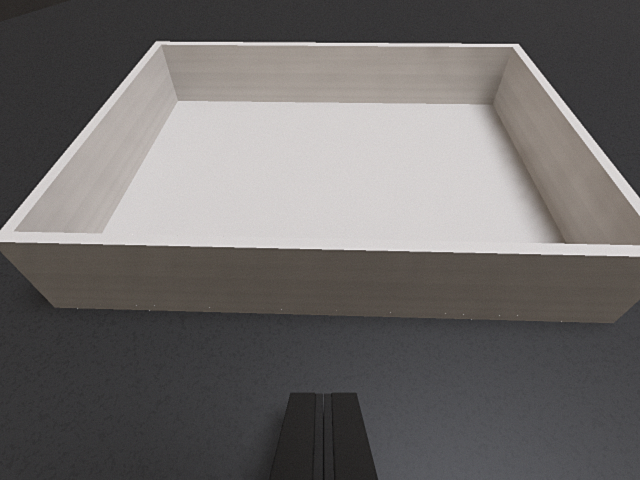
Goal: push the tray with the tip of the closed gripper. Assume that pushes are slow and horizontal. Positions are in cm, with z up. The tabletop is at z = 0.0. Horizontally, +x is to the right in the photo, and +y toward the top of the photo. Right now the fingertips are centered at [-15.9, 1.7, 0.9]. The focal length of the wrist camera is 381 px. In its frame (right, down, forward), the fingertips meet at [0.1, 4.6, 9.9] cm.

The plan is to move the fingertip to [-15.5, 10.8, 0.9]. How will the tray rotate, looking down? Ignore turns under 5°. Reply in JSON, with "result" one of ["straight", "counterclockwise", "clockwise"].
{"result": "straight"}

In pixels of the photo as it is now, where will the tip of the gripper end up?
[332, 189]

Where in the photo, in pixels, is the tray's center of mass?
[331, 163]

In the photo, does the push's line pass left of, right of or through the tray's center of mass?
Through it

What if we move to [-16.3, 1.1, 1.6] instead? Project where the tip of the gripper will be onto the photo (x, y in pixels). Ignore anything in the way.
[307, 436]

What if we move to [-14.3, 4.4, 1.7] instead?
[375, 311]
